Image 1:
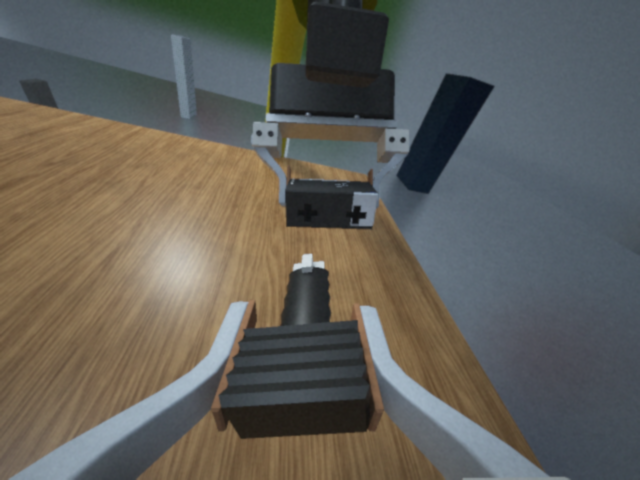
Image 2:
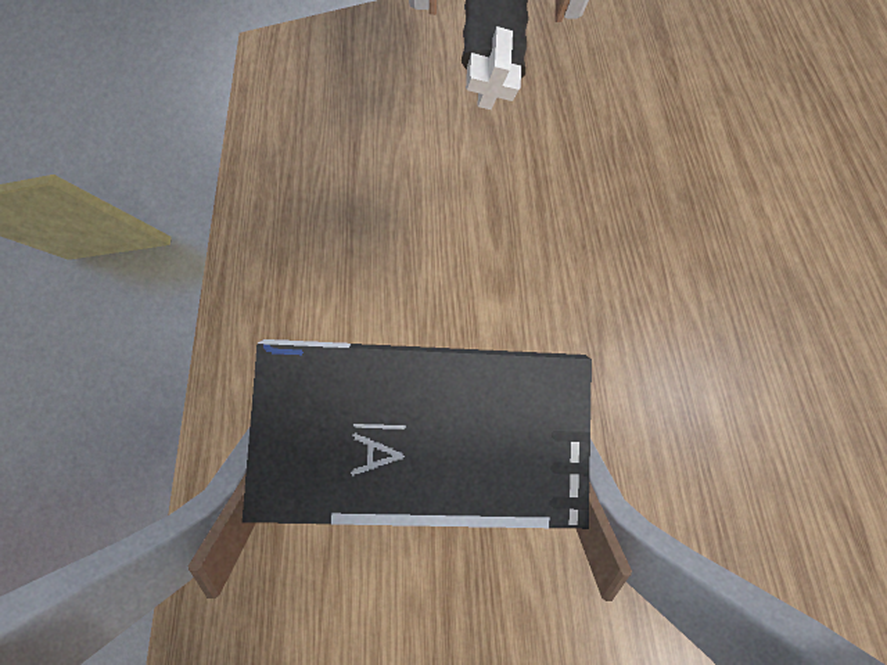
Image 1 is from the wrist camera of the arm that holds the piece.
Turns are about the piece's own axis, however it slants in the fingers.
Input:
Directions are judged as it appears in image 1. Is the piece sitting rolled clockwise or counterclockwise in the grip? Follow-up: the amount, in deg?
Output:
Counterclockwise, 11°
